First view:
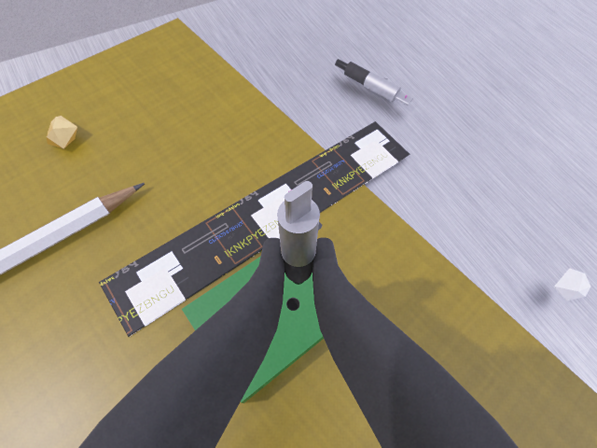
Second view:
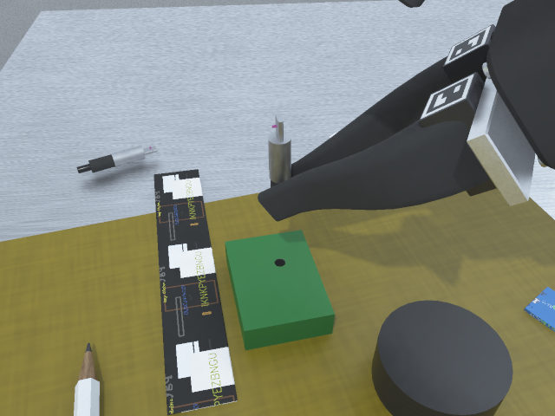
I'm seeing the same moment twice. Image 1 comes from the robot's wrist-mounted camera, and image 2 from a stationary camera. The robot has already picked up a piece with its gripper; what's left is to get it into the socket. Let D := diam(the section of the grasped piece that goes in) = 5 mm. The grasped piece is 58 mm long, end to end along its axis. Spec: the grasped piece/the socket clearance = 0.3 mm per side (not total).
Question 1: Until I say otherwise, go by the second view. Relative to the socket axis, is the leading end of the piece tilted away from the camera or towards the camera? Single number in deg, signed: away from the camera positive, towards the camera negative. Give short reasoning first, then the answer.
If it were straight, the piece would be seen about 48° from end-on
It's seen about 45° from end-on
Its top leans 48 - 45 = 3° towards the camera, so its leading end points away from the camera
So: 3
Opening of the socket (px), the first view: x=293, y=304
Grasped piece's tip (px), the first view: x=298, y=278
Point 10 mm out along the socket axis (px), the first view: x=294, y=297
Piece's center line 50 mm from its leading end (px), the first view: x=298, y=209
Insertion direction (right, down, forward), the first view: [-0.07, 0.46, 0.89]
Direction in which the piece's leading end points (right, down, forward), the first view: [0.00, 0.45, 0.89]
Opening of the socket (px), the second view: x=279, y=262
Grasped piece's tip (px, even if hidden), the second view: x=280, y=214
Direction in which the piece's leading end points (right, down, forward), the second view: [0.02, 0.72, 0.70]
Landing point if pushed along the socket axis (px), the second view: x=280, y=262
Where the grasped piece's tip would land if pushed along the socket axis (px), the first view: x=293, y=304
